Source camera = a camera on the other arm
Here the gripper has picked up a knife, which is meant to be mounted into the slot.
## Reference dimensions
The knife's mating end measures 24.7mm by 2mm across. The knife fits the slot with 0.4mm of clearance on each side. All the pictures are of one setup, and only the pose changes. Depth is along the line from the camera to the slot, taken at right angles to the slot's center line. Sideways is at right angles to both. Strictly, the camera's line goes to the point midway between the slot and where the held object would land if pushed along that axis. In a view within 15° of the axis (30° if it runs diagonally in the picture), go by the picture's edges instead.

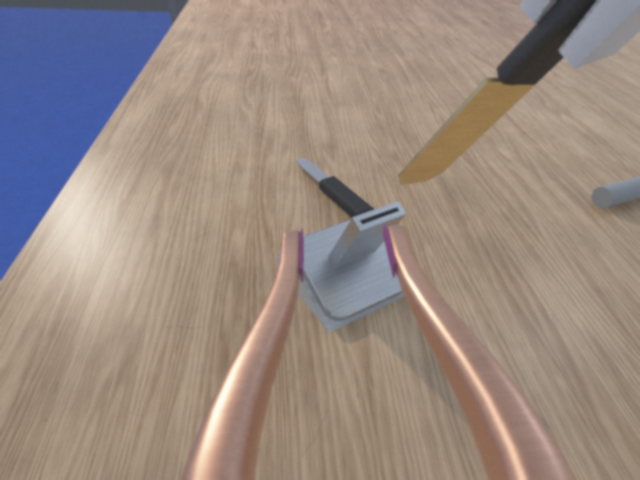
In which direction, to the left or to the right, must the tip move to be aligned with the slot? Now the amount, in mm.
left, 3.1 mm
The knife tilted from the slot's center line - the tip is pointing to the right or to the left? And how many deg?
left, 5.1°
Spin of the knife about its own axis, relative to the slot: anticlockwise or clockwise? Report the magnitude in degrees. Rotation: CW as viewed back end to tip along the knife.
clockwise, 9.9°
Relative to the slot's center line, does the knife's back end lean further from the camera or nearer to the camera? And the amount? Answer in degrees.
nearer, 2.6°
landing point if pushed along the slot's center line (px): (389, 212)

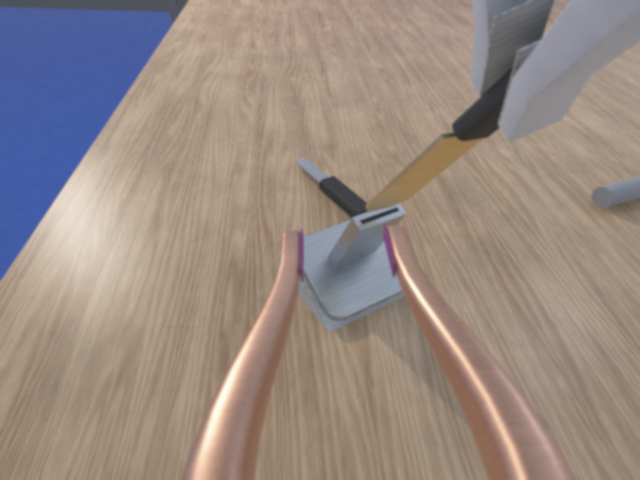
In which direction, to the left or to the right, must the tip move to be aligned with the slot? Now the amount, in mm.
right, 2.2 mm
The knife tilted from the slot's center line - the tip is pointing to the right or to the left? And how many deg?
left, 8.3°
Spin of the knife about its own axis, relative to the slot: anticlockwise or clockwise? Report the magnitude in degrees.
clockwise, 6.1°
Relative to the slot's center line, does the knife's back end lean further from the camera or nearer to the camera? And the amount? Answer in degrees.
nearer, 4.4°
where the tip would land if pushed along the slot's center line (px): (373, 217)

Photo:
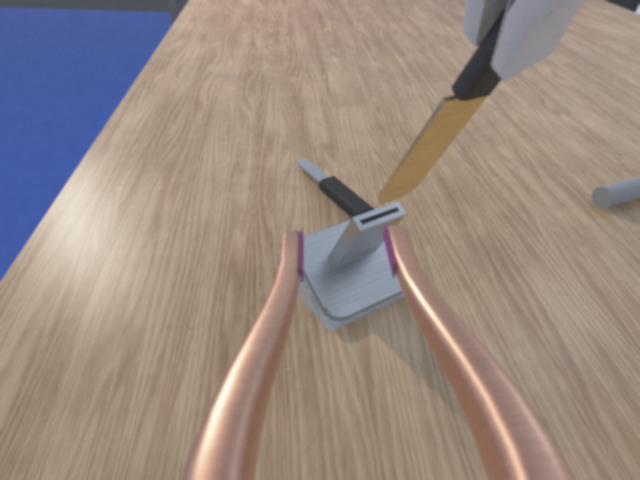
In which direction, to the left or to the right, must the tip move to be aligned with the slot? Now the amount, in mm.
0.0 mm
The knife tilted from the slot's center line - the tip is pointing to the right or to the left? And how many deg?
0.0°
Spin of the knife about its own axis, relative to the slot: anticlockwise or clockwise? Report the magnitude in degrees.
0.0°
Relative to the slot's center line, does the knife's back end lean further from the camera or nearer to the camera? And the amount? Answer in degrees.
0.0°
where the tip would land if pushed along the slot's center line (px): (380, 215)

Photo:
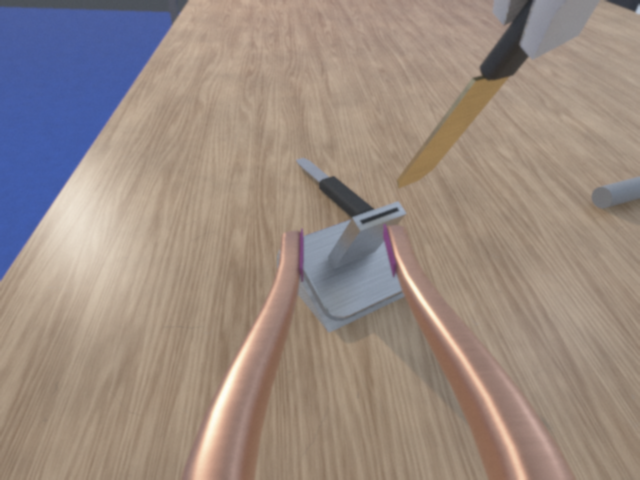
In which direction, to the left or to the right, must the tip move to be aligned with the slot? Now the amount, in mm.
left, 2.0 mm
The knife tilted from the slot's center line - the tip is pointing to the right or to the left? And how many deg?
left, 1.1°
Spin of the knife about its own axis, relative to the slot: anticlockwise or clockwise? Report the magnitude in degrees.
anticlockwise, 3.5°
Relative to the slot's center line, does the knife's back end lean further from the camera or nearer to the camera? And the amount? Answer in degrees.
further, 2.2°
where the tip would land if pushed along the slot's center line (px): (395, 201)
